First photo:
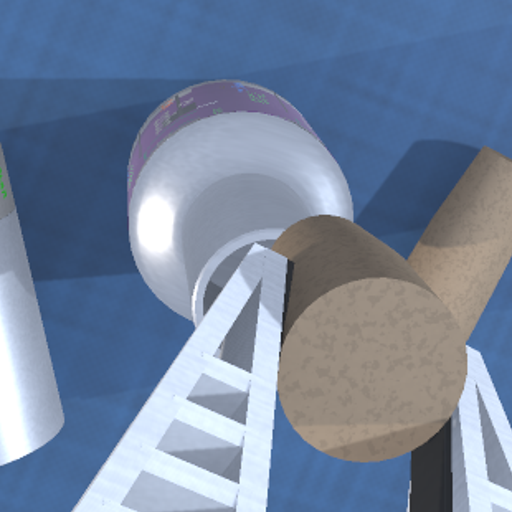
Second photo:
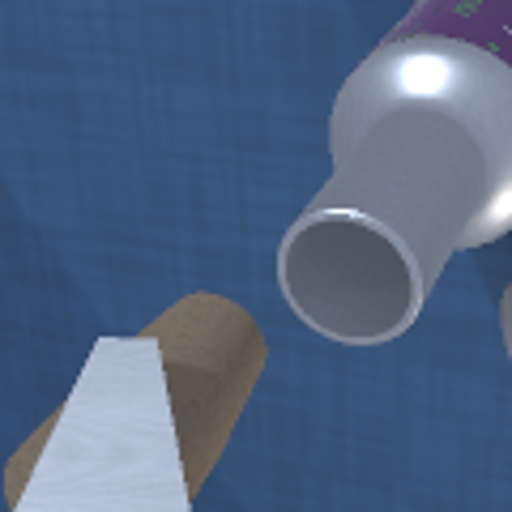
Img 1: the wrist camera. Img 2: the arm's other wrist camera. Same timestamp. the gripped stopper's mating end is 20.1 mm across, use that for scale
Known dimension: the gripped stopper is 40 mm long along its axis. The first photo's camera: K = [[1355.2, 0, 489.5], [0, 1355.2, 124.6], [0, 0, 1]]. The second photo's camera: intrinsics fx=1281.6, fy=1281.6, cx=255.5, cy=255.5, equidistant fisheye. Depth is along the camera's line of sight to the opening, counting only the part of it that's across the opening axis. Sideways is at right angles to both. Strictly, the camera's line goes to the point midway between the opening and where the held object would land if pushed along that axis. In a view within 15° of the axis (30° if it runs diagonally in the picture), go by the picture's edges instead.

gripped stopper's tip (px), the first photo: (322,269)
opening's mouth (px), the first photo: (271,304)
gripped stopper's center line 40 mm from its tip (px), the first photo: (373,369)
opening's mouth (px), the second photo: (347,280)
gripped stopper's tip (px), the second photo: (215,340)
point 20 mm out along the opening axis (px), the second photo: (301,348)
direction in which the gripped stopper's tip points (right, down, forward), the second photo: [0.38, -0.46, 0.80]
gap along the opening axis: 21.9 mm
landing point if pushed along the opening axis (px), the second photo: (272,268)
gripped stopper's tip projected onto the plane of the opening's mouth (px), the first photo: (303,230)

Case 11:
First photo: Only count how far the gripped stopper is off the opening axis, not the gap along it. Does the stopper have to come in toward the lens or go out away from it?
out

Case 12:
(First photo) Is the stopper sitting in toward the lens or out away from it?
in

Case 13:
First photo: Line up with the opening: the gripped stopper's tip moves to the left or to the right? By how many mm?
left, 8.8 mm

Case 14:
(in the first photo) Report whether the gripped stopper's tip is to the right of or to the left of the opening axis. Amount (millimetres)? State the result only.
right, 8.8 mm

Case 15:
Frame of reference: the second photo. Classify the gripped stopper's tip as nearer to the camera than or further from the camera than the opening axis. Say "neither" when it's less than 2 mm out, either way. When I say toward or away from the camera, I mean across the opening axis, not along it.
further

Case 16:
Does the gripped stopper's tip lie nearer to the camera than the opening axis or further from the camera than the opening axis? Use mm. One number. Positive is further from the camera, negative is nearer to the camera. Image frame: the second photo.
6.7
